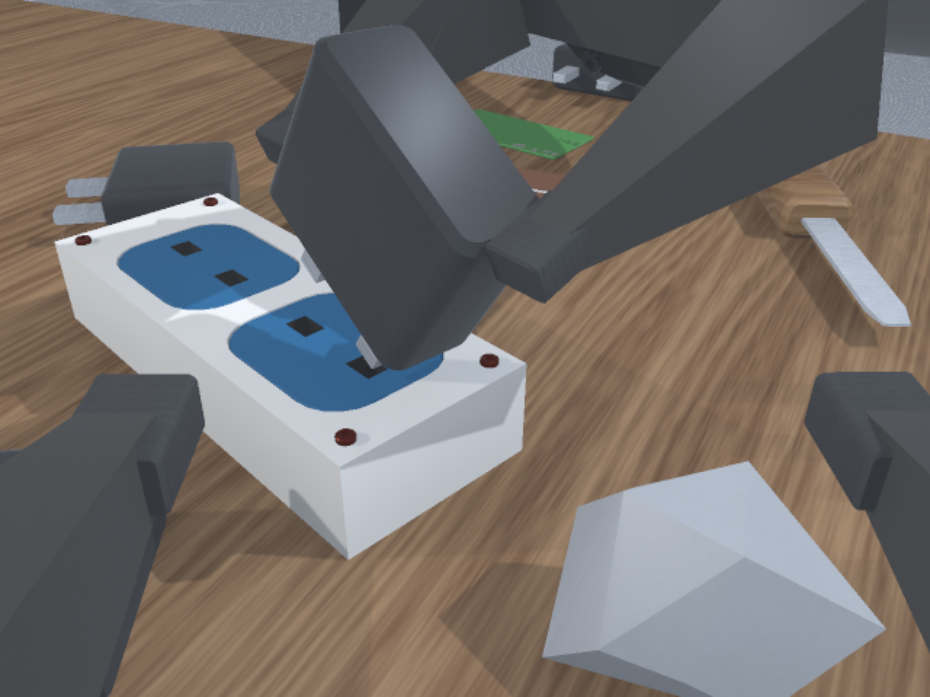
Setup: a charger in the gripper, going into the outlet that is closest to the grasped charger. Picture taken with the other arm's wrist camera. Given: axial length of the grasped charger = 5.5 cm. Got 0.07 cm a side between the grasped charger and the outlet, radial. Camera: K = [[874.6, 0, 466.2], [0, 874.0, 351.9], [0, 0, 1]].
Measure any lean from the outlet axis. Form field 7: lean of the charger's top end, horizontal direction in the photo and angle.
Right, 18°
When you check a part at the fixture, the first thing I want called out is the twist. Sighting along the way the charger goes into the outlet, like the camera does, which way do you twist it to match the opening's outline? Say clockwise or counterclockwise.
counterclockwise
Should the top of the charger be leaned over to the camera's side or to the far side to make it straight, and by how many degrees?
To the far side, 28 degrees.
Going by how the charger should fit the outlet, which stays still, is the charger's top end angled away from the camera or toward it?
The top end is angled 28 degrees toward the camera.
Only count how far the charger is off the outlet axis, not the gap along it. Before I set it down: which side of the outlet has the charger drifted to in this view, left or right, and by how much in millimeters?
Right, 2 millimeters
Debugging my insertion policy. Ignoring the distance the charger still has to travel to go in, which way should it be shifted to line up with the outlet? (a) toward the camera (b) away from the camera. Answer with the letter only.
b
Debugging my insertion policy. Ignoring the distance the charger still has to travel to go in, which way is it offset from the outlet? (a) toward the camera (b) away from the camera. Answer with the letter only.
a
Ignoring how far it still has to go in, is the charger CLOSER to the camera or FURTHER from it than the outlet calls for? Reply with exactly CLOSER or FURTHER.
CLOSER
